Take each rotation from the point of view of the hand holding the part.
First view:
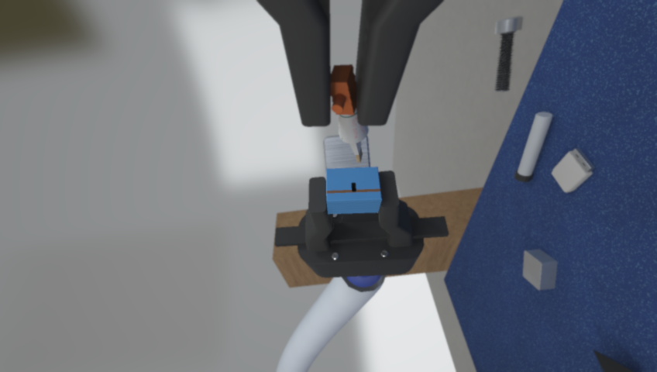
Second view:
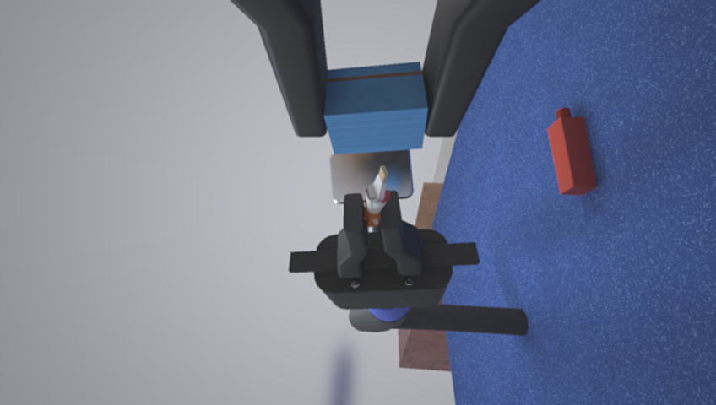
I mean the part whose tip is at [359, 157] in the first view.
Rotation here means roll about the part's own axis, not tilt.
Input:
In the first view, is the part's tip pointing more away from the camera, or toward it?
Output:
away

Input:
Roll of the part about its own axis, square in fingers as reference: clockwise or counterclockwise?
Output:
clockwise
